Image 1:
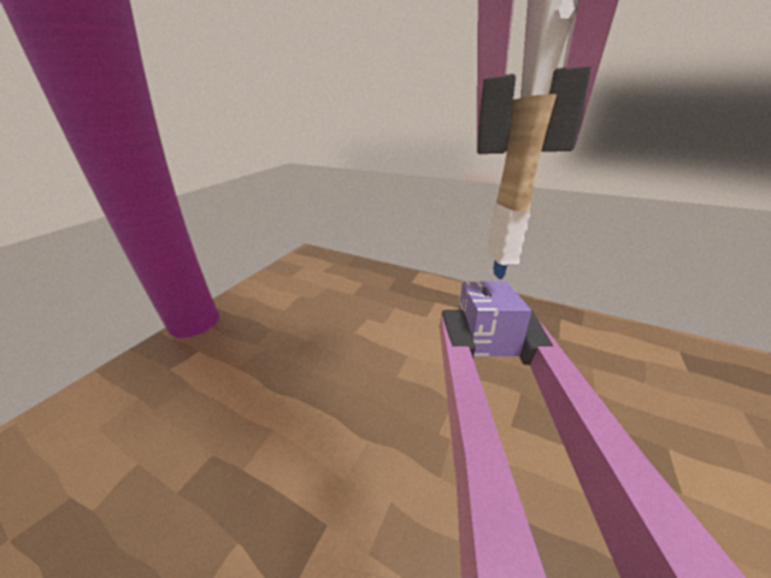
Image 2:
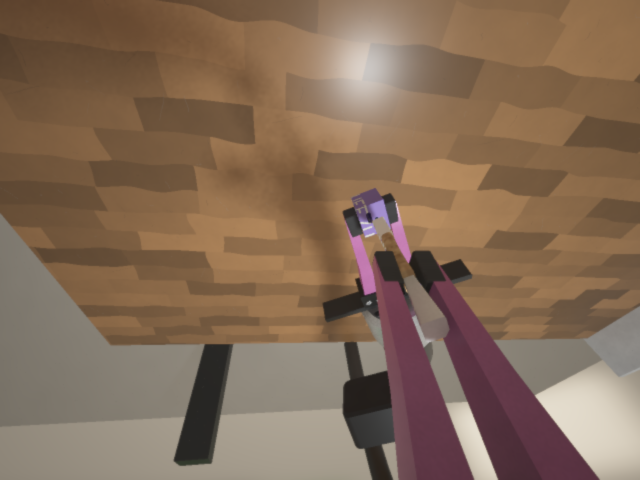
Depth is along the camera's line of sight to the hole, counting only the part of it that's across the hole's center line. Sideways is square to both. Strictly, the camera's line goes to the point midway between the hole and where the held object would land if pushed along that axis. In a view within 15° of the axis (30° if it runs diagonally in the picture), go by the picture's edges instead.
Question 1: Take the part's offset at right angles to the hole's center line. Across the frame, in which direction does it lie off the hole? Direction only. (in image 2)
right
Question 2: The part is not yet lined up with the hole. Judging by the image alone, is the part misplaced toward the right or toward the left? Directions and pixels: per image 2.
Toward the right
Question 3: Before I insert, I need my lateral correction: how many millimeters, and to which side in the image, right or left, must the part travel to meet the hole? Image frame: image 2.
3 mm, left
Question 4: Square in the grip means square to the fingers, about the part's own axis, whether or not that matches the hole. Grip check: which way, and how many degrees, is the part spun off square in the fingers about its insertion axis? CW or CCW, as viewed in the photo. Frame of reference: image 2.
CCW 26.3°
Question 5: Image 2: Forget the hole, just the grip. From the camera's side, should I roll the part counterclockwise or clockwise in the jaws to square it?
clockwise
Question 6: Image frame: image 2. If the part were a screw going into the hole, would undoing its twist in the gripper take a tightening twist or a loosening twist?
It would take a tightening twist of 26.3 degrees.
